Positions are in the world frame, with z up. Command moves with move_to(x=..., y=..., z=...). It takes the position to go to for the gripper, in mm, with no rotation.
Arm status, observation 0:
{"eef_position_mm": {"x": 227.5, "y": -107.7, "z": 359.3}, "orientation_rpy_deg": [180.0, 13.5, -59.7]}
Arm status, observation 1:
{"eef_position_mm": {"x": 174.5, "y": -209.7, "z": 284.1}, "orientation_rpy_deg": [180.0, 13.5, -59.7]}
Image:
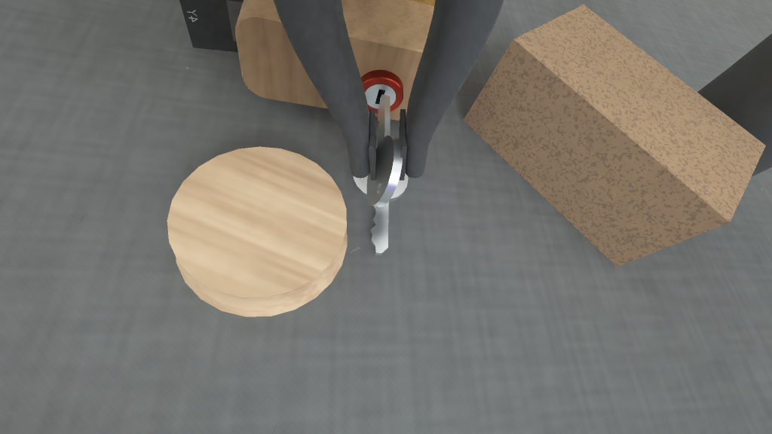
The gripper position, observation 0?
{"x": 227.5, "y": -107.7, "z": 359.3}
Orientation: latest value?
[180.0, 13.5, -59.7]
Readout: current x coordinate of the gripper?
174.5 mm
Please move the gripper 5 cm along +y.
move_to(x=174.5, y=-159.7, z=284.1)
